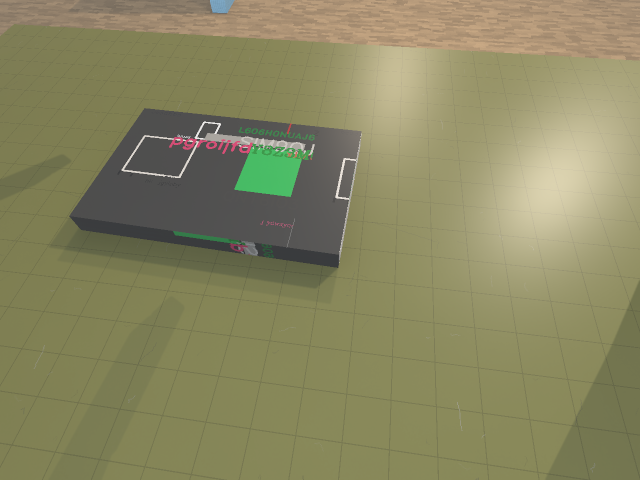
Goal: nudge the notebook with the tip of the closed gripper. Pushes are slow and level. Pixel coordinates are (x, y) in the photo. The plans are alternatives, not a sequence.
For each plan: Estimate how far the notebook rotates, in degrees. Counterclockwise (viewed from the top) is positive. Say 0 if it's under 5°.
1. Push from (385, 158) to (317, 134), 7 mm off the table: 16
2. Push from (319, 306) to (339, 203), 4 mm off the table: 24
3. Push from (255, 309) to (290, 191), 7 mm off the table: 26
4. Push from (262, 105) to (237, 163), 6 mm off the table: 0
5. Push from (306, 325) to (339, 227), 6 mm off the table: 15
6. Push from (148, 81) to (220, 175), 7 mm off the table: 24
